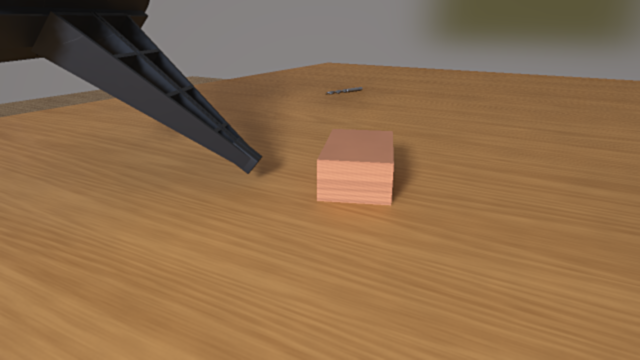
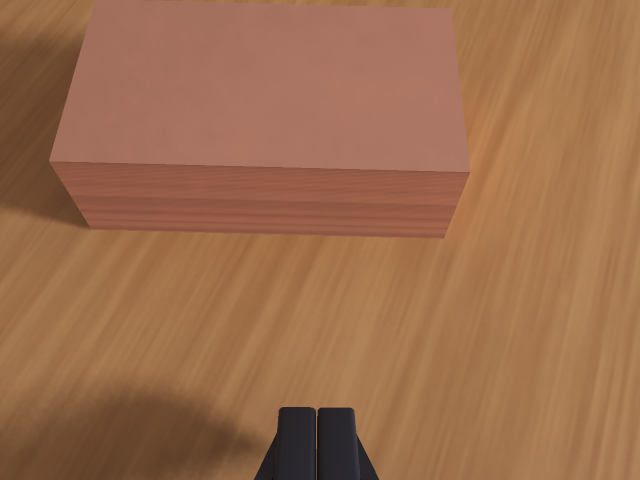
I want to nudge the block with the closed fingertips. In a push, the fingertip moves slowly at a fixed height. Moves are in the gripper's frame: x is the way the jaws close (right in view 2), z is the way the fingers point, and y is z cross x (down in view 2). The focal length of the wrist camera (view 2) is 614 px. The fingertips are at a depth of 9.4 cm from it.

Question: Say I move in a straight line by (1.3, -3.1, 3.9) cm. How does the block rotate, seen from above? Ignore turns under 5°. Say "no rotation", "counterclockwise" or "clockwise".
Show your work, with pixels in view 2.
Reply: The push goes from (316, 433) to (387, 168).
In view 2, it goes mostly up.
The center of mass is at (270, 119). Projected to the push's height, it's at (271, 124).
The push's line passes right of the center of mass.
Pushing up, right of the center of mass, turns it counterclockwise.
Answer: counterclockwise
